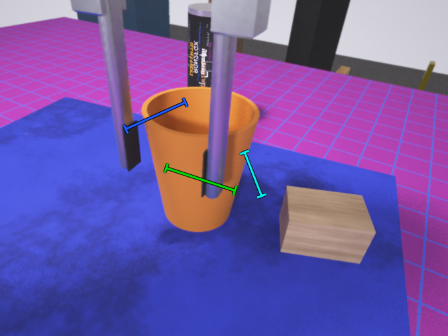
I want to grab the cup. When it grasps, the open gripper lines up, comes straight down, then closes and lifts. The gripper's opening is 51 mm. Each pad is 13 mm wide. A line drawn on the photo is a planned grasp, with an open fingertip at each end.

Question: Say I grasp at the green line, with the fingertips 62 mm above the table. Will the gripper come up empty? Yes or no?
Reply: Yes
